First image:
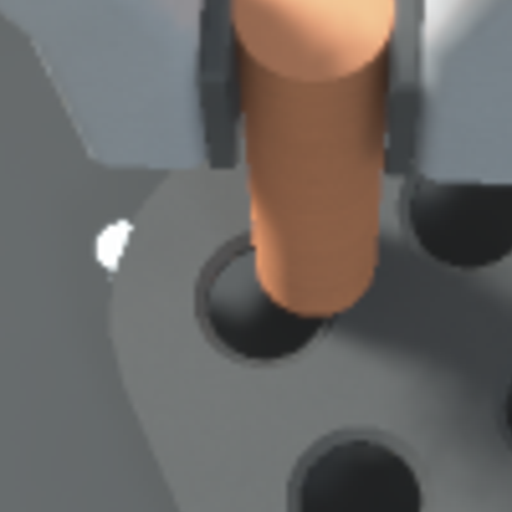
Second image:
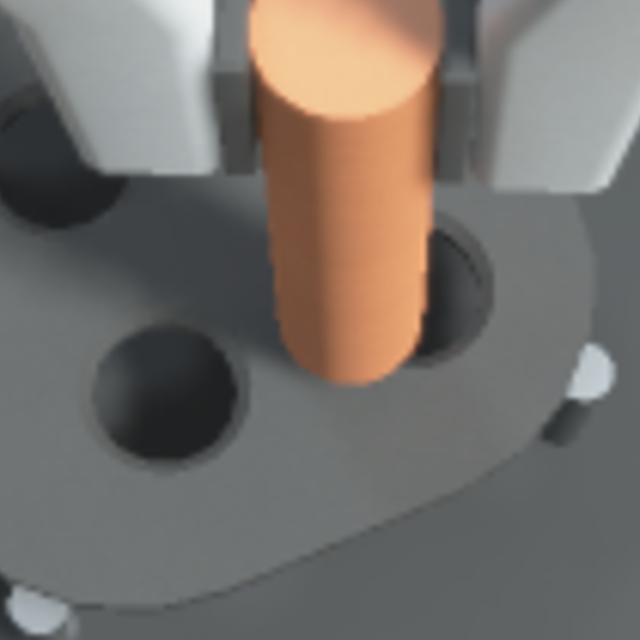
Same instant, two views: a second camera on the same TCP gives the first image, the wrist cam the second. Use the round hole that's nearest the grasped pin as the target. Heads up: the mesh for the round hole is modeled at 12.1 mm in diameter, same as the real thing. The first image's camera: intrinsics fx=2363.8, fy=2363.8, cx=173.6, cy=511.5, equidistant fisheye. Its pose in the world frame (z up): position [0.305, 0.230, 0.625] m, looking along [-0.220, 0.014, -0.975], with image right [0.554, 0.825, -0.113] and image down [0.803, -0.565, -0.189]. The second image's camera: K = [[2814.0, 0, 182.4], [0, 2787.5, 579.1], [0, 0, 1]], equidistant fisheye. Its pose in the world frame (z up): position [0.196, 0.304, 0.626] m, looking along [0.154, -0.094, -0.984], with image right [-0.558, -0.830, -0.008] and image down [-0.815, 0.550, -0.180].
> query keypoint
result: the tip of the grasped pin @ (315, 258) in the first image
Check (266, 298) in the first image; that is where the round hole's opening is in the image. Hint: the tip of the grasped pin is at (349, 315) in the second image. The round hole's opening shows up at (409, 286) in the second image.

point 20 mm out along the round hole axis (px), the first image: (249, 237)
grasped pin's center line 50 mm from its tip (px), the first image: (314, 74)
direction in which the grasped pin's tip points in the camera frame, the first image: [0.06, 0.18, 0.98]
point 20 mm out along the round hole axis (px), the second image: (427, 213)
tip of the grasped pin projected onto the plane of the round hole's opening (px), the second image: (348, 323)
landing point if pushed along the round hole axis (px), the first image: (317, 265)

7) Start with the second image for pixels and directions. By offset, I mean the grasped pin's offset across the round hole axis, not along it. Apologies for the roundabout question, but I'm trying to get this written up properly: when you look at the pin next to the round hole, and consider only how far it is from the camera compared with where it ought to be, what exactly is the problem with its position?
It's too close to the camera

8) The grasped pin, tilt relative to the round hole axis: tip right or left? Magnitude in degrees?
right, 3.0°

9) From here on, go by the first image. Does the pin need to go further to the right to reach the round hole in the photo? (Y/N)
N

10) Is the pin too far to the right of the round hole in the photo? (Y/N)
Y
